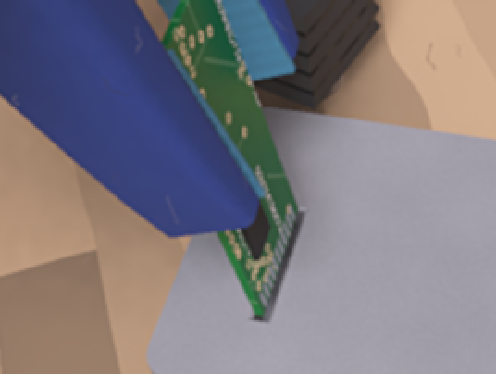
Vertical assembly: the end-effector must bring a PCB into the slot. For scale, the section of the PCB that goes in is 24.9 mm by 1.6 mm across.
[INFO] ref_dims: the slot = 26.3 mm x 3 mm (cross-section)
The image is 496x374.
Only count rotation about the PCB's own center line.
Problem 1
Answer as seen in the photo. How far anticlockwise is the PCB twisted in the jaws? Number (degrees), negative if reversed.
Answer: -4
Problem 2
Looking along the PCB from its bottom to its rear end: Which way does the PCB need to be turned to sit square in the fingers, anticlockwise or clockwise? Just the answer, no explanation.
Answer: Clockwise
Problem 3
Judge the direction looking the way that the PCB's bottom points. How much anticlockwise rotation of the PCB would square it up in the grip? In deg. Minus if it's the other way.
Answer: 4
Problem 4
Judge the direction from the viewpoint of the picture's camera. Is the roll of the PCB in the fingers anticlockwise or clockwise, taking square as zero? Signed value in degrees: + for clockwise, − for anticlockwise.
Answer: 4
